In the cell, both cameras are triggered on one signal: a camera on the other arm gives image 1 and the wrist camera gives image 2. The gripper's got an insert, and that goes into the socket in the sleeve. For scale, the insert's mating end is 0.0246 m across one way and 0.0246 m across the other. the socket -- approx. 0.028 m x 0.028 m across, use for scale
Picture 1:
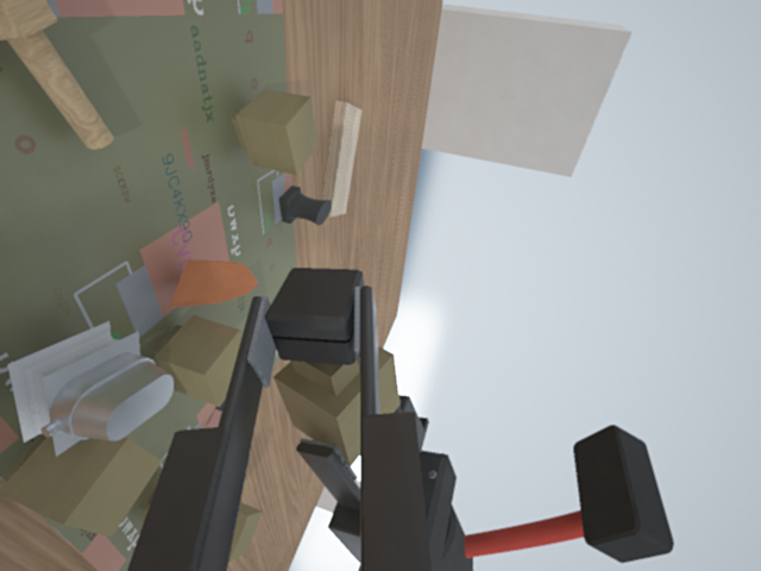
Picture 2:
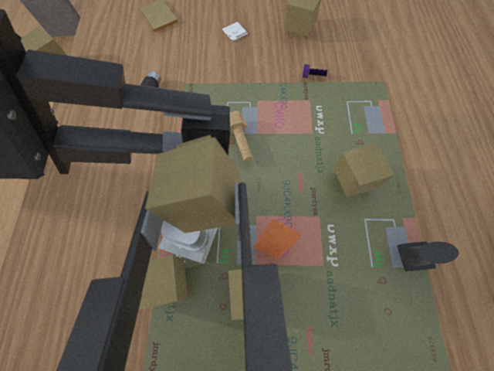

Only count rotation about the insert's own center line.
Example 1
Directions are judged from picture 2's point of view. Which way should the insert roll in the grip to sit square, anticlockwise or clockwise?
clockwise
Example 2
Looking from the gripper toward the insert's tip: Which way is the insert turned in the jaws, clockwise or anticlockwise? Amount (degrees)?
17.3° anticlockwise
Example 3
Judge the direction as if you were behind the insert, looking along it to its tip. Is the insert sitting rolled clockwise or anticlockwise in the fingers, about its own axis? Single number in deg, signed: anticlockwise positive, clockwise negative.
17.3
